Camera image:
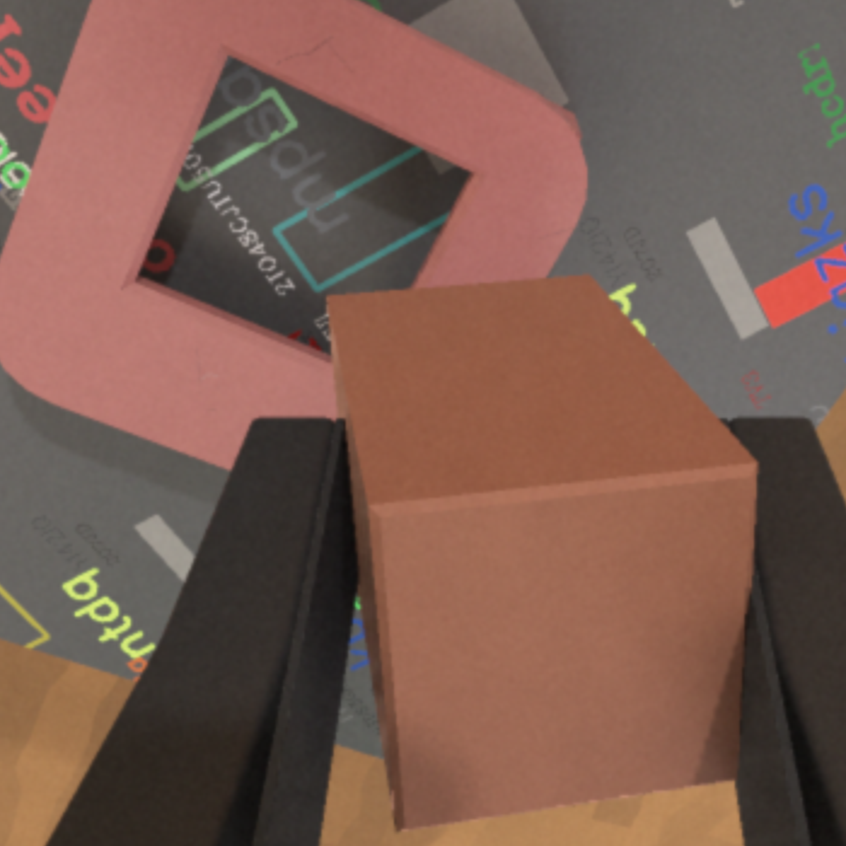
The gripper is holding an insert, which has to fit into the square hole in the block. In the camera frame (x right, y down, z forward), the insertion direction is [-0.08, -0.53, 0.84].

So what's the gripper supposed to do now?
Tilt the insert's back end 6 degrees to the left and 9 degrees away from the viewer, pivoting on its tip. Turn it 29 degrees clockwise, as seen from its back end. Move the insert 1.71 cm to the left and 0.82 cm toward the viewer. Then guide it straight in.
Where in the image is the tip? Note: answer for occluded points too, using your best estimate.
(465,406)
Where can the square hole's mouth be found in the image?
(301,232)
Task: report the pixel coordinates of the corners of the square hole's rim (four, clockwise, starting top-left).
(227,57), (475,176), (366,382), (132,286)
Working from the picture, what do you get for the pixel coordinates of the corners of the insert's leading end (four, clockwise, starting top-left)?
(333,299), (581,279), (584,501), (353,527)
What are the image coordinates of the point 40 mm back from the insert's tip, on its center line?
(552,610)
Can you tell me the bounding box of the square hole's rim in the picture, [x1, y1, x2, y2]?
[132, 57, 475, 382]
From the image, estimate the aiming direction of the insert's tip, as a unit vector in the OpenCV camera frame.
[-0.20, -0.39, 0.90]
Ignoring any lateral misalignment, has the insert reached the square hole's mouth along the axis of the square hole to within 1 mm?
No
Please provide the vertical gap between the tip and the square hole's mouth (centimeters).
2.18 cm
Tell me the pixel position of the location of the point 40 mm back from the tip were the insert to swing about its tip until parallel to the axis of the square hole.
(488,686)
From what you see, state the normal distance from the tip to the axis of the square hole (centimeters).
1.89 cm
